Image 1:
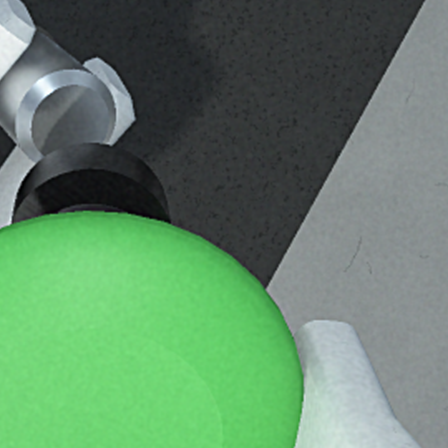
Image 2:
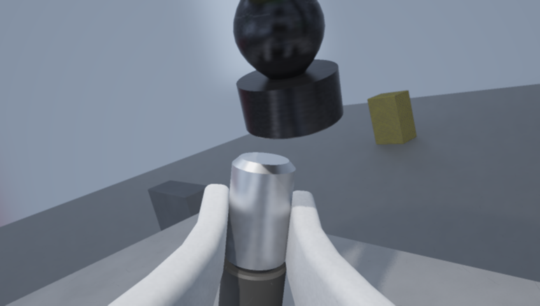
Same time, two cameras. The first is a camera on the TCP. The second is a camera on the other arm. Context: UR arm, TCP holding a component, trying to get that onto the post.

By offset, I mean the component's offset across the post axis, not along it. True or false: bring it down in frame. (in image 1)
False
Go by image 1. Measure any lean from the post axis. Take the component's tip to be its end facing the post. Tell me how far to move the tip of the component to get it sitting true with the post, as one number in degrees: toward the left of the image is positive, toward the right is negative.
20°
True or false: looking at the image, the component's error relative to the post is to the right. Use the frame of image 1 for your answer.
False
